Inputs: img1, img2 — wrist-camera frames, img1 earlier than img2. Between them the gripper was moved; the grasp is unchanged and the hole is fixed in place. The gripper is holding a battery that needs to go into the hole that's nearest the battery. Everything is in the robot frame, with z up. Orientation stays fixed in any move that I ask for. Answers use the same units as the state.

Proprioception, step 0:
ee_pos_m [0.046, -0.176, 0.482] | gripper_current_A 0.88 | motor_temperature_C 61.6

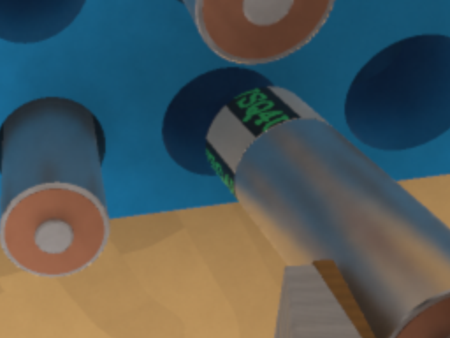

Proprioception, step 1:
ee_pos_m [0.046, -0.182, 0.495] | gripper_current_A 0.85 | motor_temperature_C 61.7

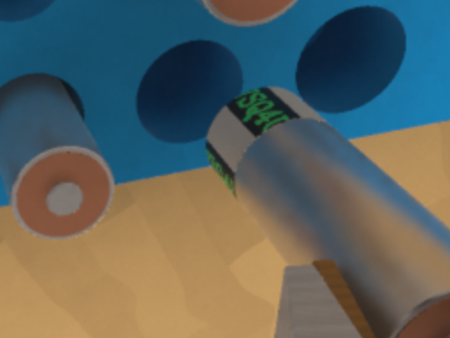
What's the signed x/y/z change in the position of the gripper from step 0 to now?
[0.000, -0.006, 0.013]
